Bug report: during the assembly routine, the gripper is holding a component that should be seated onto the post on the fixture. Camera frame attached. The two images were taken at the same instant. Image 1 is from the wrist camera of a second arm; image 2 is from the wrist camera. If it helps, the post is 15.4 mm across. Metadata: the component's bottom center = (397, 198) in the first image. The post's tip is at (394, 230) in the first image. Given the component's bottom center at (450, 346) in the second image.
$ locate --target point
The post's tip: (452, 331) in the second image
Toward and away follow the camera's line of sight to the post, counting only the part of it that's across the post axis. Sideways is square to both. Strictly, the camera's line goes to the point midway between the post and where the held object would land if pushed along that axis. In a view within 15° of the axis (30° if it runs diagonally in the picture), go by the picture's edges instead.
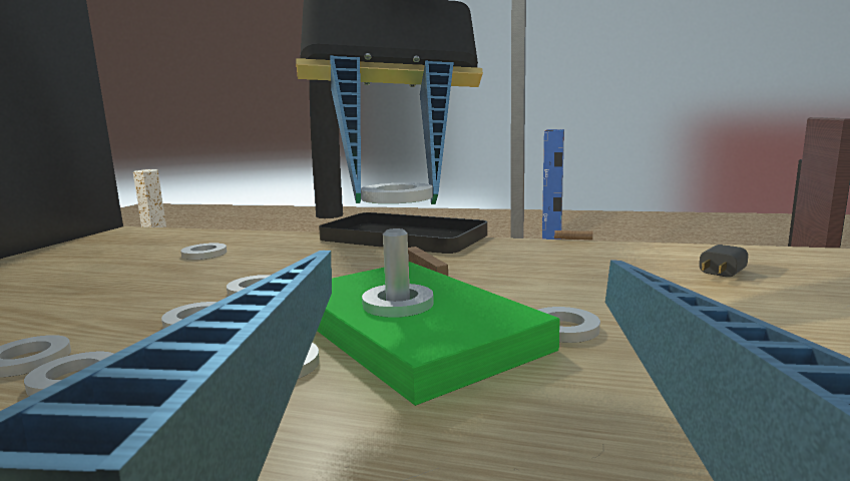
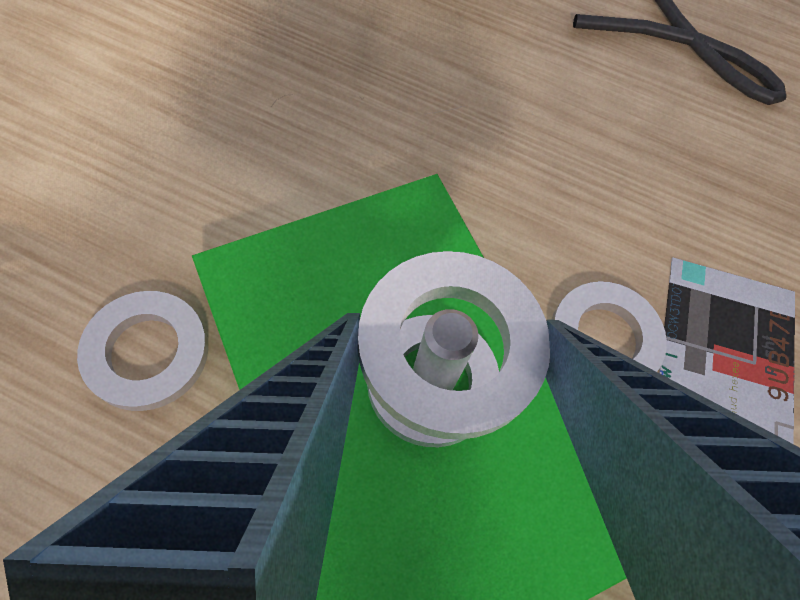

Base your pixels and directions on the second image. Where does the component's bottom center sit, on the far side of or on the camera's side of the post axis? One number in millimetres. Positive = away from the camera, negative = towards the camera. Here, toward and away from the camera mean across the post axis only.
-11.7

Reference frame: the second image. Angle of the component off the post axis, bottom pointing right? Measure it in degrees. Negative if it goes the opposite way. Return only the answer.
0
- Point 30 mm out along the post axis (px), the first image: (392, 182)
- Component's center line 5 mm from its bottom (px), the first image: (396, 190)
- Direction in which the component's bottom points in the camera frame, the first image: [0.03, 0.97, 0.23]
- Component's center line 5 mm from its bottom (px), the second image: (454, 339)
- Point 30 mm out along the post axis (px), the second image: (471, 285)
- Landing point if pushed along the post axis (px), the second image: (440, 369)
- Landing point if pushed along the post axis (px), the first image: (398, 226)

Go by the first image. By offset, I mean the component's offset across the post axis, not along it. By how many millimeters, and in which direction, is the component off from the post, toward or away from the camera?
11.6 mm away from the camera

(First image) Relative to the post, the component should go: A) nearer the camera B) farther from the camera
A
